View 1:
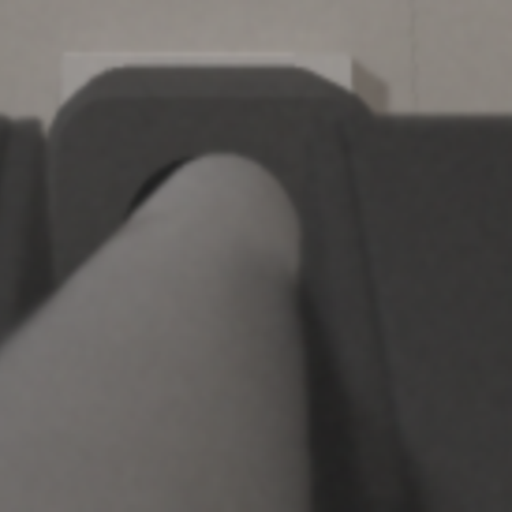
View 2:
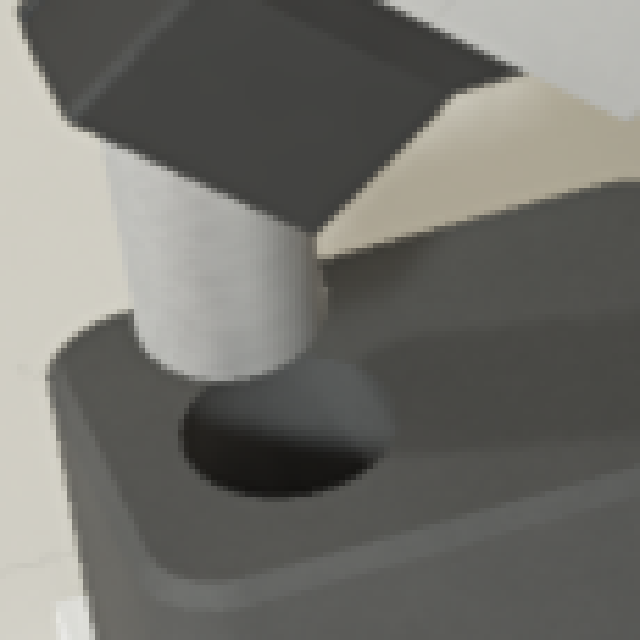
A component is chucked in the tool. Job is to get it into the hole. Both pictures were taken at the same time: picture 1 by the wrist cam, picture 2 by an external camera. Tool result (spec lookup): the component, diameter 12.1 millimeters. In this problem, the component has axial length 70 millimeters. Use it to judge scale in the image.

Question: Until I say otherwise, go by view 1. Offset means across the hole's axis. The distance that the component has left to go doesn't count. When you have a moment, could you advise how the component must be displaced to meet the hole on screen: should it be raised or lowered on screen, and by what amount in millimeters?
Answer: Lowered, 2.3 mm

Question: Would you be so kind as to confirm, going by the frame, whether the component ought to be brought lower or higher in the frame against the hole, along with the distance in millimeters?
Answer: Lower, 2.3 mm

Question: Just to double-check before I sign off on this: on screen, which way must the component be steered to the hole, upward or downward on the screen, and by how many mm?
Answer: Downward, 2.3 mm

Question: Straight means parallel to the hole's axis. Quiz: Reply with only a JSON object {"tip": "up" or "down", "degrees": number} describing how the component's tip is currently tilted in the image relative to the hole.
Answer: {"tip": "down", "degrees": 2}

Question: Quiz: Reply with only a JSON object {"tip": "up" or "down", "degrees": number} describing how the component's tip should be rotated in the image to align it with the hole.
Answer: {"tip": "up", "degrees": 2}

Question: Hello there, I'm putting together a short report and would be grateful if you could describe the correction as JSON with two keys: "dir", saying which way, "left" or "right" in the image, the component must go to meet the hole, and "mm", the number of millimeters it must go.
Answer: {"dir": "left", "mm": 1.6}

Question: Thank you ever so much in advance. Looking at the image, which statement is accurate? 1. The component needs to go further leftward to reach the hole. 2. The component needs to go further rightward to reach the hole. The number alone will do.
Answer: 1

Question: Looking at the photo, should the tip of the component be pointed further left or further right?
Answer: It should be pointed further left.

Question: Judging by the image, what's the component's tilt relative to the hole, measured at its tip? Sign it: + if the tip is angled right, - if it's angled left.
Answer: 6°
